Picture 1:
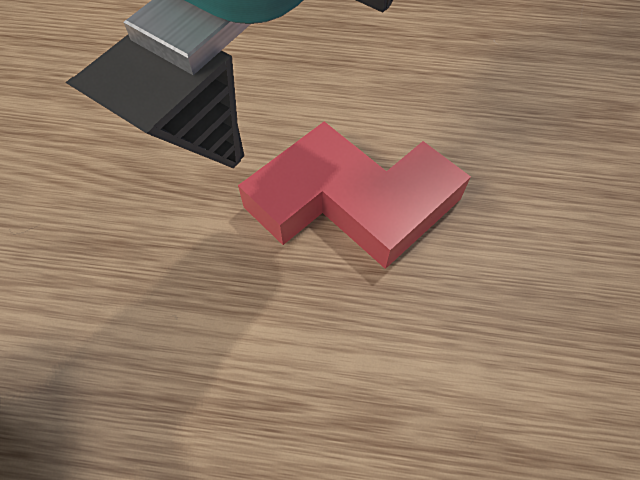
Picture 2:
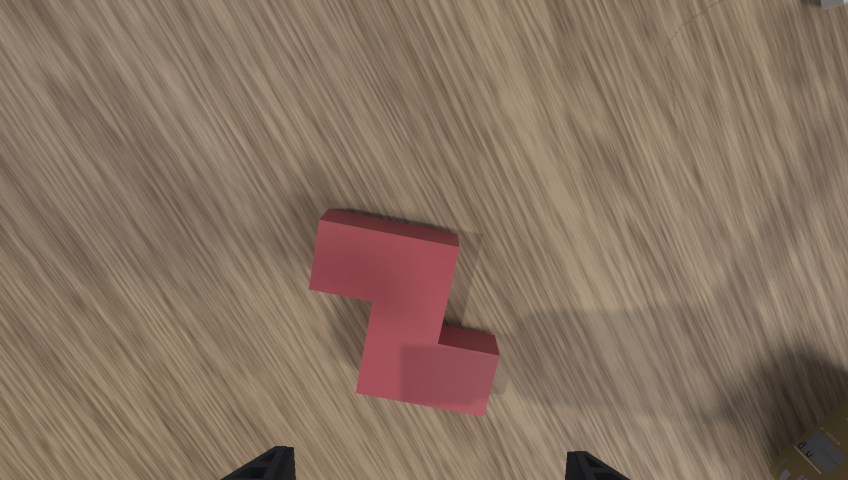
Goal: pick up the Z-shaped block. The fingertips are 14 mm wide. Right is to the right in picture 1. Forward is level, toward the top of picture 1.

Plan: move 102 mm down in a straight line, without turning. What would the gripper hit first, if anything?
The table
